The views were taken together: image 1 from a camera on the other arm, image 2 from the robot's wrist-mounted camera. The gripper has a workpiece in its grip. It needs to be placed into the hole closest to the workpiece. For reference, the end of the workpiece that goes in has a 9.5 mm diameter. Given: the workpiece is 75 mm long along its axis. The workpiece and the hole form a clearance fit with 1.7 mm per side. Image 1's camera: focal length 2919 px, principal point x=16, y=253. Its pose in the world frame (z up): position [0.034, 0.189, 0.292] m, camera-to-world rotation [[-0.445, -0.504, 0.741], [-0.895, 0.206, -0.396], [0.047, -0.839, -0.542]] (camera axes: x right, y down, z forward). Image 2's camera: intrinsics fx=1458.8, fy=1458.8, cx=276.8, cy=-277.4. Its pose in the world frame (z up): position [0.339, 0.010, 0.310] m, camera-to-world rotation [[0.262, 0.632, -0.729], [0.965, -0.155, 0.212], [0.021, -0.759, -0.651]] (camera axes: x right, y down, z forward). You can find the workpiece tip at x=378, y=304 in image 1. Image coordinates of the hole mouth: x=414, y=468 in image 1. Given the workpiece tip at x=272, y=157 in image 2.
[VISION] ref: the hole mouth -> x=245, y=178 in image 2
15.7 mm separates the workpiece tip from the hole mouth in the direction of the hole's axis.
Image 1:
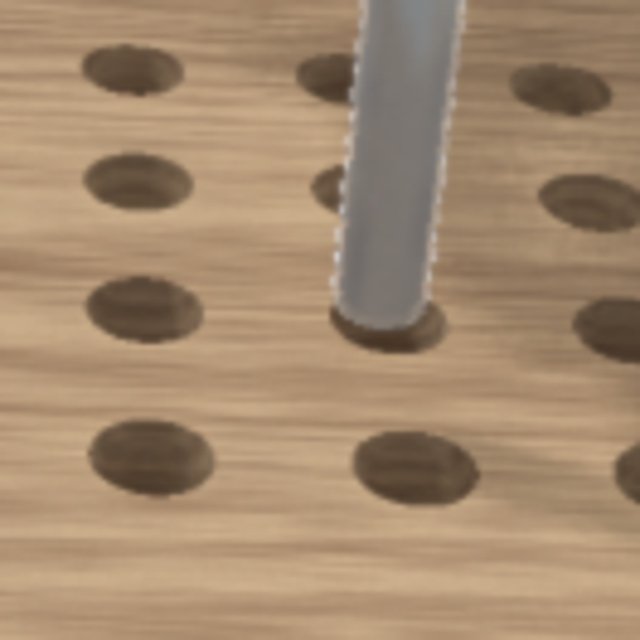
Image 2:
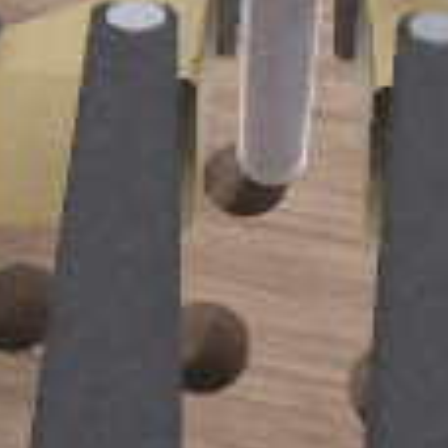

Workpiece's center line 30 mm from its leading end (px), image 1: x=409, y=39
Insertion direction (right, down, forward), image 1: [-0.05, 0.84, 0.54]
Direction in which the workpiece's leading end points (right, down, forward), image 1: [-0.03, 0.84, 0.55]
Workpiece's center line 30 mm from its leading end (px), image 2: x=281, y=22
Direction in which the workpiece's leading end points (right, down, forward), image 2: [-0.04, 0.76, 0.65]
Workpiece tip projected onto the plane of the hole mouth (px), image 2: x=269, y=218
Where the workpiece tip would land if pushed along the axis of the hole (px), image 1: x=361, y=432
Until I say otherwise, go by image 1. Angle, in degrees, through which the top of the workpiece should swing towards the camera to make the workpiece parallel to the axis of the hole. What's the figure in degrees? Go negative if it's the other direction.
-1
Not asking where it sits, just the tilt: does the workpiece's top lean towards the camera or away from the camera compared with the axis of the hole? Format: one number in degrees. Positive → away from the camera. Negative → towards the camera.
-1
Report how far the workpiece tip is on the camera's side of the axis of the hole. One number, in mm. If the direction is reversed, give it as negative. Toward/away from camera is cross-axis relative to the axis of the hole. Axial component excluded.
-4.8
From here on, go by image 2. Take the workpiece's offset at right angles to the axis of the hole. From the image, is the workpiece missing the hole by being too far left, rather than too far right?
No
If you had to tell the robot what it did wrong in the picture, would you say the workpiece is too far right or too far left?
I'd say it's too far right.
